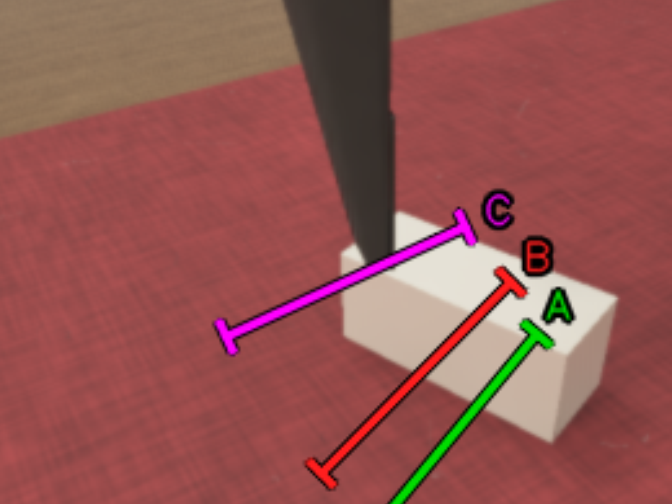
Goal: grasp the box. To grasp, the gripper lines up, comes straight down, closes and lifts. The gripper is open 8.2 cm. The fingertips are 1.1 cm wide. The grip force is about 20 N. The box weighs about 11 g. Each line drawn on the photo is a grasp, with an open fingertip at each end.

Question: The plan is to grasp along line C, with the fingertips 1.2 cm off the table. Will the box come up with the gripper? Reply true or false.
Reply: false
